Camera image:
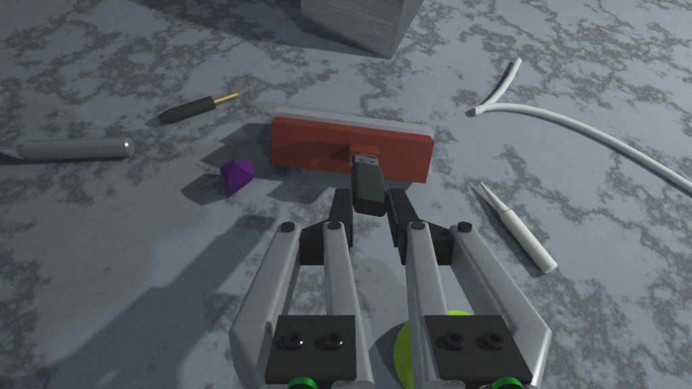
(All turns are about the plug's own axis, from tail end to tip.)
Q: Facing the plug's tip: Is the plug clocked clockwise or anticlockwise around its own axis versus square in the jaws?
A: Anticlockwise
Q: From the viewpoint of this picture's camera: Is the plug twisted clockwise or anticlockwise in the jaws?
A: Clockwise
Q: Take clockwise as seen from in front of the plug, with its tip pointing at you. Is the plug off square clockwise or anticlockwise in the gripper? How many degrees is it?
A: Anticlockwise, 11°
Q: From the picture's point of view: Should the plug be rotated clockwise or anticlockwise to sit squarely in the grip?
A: Anticlockwise
